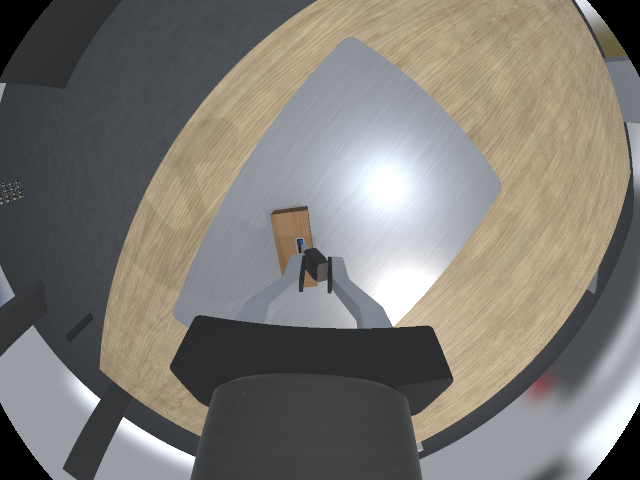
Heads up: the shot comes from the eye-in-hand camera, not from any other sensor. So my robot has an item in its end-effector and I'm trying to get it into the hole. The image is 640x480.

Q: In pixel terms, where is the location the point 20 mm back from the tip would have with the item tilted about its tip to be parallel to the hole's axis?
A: (303, 261)

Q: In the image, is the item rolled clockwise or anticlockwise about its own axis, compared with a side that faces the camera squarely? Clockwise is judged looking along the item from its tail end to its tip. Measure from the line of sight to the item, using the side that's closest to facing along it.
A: Clockwise

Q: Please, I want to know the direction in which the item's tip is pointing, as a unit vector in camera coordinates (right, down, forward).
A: [-0.45, -0.40, 0.80]

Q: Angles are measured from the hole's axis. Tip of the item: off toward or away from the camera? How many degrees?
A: Toward, 5°

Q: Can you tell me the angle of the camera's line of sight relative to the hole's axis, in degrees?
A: 20

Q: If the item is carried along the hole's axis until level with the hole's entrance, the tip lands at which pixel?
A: (304, 247)

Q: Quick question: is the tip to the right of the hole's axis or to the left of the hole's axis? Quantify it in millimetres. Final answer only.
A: 2.9 mm right

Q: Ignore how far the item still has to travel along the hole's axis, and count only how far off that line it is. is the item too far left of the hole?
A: no

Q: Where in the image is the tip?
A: (303, 251)

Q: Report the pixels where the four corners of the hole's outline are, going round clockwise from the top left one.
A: (296, 239), (302, 238), (304, 252), (298, 253)

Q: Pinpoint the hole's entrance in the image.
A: (300, 246)

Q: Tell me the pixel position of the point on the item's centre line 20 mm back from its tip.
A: (314, 263)

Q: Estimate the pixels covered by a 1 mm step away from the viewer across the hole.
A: 1.1

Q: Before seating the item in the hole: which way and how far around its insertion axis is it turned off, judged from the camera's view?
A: clockwise 7°

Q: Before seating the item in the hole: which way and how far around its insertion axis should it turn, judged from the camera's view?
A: counterclockwise 7°

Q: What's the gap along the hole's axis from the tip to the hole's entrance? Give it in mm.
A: 9.2 mm
